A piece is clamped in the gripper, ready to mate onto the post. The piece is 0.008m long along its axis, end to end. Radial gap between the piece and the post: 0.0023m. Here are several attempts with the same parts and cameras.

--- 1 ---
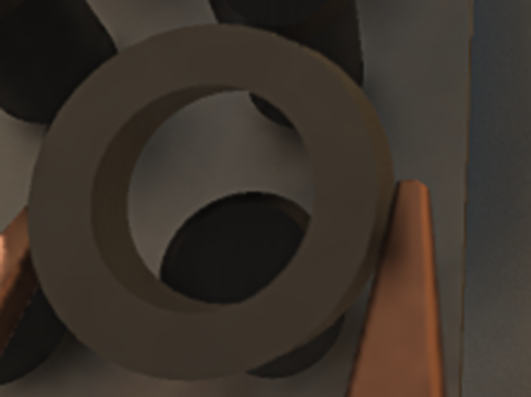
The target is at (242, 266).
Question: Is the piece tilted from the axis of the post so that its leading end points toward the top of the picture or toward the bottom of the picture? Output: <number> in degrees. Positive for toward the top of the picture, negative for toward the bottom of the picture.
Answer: +15

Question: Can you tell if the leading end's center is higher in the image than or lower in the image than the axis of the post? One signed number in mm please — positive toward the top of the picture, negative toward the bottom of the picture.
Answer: +6.3
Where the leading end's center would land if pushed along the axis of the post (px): (246, 217)

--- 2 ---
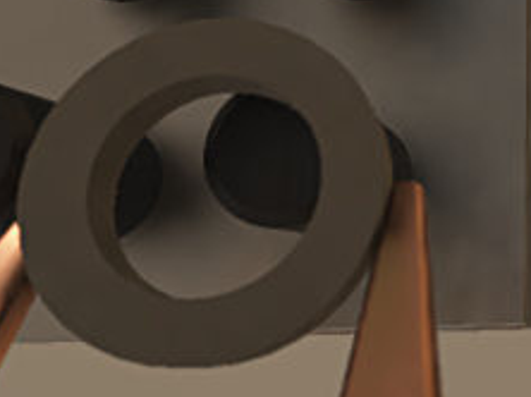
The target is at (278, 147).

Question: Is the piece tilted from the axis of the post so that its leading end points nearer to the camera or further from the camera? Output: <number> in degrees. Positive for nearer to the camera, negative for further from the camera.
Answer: -2

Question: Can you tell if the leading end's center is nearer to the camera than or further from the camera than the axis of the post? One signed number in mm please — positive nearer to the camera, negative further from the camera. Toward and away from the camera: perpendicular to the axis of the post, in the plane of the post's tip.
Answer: -0.8

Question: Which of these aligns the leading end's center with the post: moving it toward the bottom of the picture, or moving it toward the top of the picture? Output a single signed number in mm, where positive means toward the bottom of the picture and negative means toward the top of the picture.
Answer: -7.3
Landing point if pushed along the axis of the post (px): (250, 199)

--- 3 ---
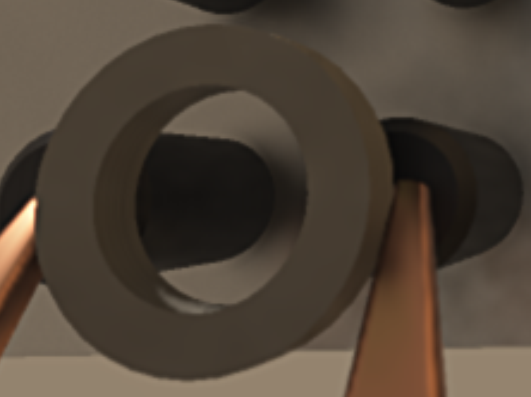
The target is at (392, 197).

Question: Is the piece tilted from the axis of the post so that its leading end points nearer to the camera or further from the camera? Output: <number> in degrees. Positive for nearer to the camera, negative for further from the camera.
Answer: +4

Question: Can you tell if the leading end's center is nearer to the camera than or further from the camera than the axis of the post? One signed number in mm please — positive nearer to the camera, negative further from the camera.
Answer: -17.5

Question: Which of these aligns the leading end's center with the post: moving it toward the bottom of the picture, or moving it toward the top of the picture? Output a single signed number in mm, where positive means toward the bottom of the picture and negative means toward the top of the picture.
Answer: +1.0
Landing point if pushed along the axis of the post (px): (255, 195)

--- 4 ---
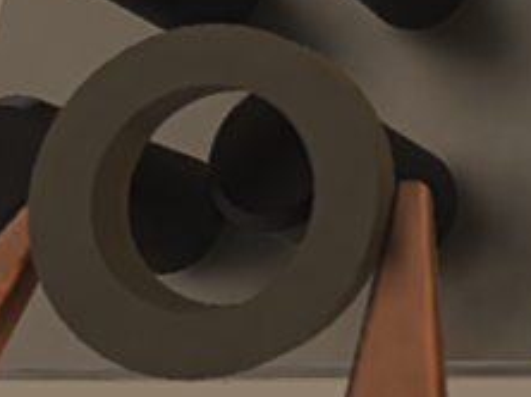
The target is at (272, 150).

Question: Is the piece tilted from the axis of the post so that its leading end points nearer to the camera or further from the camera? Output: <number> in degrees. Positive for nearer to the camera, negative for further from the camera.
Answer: -13

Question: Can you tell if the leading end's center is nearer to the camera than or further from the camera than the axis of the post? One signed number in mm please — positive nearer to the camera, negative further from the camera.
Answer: +2.6

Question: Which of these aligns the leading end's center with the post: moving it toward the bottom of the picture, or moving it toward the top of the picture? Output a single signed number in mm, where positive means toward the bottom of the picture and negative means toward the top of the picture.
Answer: -6.8
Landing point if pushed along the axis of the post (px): (264, 206)

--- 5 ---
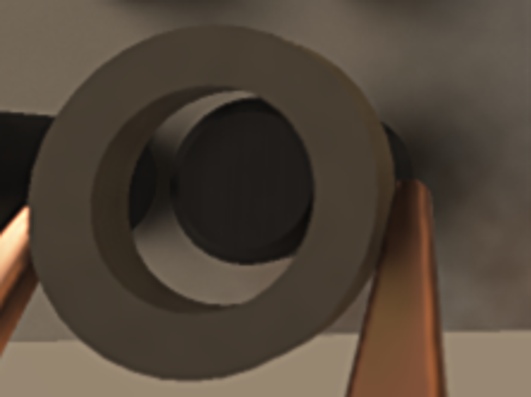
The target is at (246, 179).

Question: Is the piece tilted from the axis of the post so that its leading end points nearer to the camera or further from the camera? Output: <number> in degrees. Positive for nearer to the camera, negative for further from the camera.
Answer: 0

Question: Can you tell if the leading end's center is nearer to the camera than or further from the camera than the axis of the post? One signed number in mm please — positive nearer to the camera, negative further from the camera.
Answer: -1.1

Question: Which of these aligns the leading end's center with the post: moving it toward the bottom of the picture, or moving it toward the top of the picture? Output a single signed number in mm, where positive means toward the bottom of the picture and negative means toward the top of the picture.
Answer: -1.9
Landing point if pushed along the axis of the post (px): (236, 195)

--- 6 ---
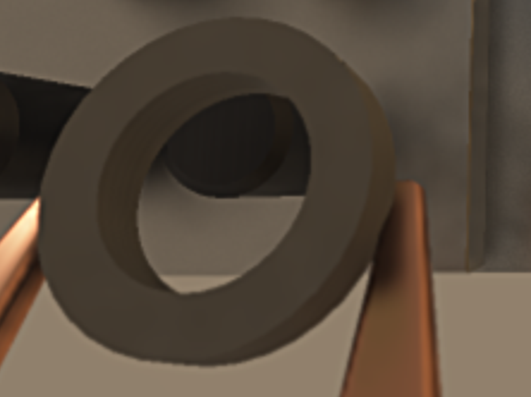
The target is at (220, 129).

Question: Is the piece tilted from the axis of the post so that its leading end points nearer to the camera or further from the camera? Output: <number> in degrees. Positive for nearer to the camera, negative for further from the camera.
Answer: +7

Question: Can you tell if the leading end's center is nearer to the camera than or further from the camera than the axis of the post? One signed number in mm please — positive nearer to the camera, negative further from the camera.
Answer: +16.0

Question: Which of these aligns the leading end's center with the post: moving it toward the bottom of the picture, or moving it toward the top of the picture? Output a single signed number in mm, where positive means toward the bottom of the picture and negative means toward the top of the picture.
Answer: -8.3
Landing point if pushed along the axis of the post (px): (317, 191)

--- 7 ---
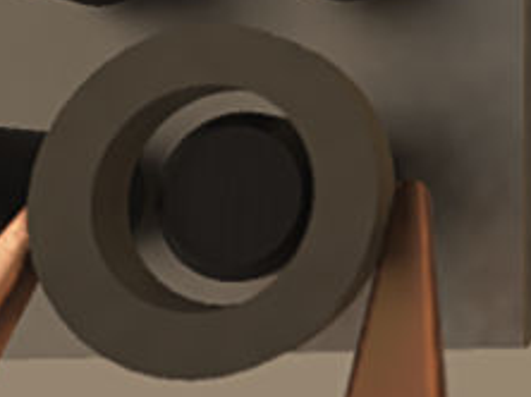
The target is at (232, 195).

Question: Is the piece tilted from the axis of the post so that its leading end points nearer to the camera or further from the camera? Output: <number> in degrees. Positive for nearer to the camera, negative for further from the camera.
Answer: 0

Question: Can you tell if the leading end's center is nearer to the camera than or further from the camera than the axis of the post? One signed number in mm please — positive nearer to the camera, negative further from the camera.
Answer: 0.0

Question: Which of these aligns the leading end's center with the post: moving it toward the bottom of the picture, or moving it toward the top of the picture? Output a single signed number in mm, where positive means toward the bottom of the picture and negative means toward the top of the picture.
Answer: 0.0
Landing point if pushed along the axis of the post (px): (232, 195)

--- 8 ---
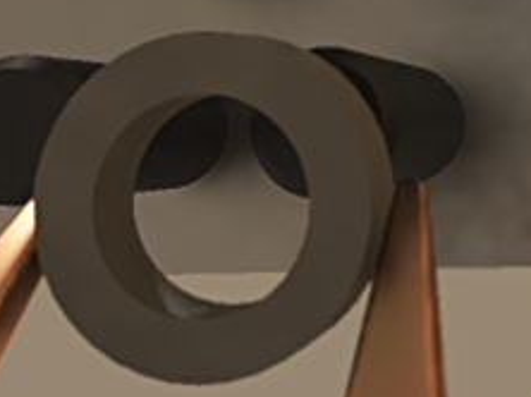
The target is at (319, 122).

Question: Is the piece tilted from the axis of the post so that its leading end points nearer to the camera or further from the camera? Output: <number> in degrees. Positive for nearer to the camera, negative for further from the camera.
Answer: +2

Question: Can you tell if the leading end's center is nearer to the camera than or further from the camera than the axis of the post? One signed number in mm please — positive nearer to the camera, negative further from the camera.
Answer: -6.5

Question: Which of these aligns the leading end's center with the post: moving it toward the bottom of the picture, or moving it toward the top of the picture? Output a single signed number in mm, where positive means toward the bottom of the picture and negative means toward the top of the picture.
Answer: -8.7
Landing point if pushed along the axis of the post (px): (272, 191)
